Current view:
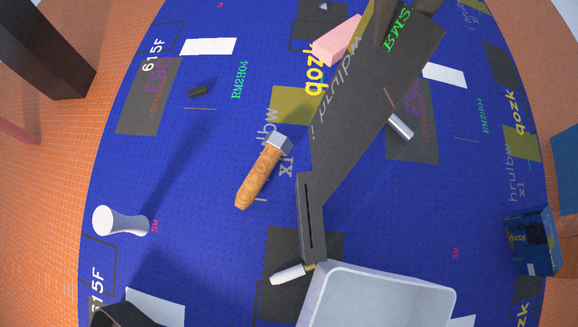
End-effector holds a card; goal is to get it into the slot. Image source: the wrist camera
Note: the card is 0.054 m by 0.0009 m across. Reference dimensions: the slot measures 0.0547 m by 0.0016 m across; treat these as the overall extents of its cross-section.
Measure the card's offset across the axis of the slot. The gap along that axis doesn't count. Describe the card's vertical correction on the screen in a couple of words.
Move it down
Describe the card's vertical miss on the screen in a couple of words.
Too far up
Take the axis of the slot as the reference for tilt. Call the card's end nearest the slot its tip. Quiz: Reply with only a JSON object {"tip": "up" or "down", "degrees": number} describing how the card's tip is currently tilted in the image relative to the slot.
{"tip": "down", "degrees": 23}
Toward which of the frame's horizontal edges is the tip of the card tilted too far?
Toward the bottom edge
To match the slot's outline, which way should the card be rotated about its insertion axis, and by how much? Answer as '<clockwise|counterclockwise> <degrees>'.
counterclockwise 7
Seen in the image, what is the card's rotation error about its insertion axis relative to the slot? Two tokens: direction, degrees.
clockwise 7
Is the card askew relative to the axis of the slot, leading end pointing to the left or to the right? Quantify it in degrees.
left, 18°
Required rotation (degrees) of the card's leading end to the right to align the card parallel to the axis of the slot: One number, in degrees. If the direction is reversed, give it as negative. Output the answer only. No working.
+18
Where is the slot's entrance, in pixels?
x=308, y=215
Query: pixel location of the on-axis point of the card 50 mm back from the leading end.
x=358, y=83
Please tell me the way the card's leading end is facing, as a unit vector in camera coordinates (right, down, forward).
[-0.30, 0.62, 0.73]
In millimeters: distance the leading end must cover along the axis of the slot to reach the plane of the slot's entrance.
Hard to tell from nearly end-on: probably 79 to 100 mm. A look from the side would help.
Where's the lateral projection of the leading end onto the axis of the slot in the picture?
x=320, y=202
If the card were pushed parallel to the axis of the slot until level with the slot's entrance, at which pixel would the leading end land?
x=303, y=192
